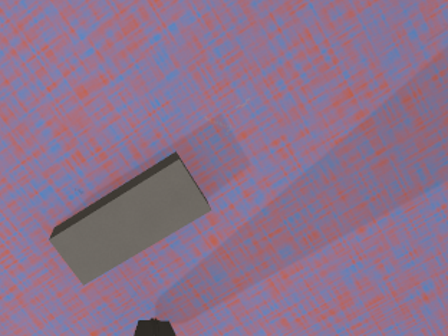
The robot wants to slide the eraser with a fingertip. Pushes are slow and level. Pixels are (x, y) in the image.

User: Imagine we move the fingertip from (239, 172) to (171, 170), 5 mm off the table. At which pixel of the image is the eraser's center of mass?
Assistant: (129, 219)

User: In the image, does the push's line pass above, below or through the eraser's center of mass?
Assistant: Above it

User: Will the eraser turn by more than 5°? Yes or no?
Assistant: Yes
